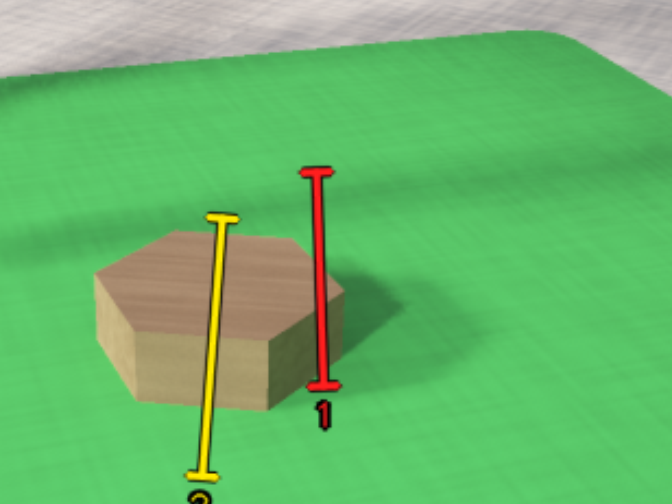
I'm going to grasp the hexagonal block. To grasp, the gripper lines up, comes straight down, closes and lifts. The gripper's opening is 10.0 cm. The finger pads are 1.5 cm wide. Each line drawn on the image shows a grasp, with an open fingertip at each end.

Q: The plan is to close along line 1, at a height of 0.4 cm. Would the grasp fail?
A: Yes
